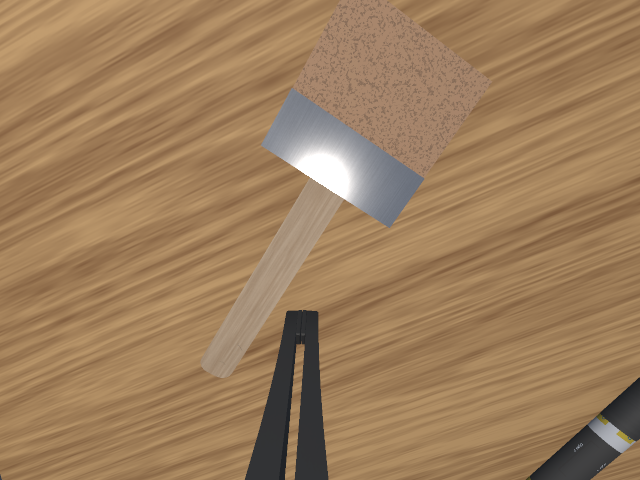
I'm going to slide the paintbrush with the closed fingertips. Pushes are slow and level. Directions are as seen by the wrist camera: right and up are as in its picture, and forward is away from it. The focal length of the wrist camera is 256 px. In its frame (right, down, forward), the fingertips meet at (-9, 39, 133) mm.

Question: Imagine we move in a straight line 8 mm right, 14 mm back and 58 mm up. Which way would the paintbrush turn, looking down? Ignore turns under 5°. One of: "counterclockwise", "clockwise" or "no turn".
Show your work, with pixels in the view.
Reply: The push goes from (302, 314) to (317, 198).
In the view, it goes mostly up.
The center of mass is at (331, 181).
The push's line passes left of the center of mass.
Pushing up, left of the center of mass, turns it clockwise.
Answer: clockwise

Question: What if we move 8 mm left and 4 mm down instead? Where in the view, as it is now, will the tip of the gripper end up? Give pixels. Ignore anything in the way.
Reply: (288, 322)

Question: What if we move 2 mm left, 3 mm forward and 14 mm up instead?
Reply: (299, 286)

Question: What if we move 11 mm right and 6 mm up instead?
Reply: (323, 302)
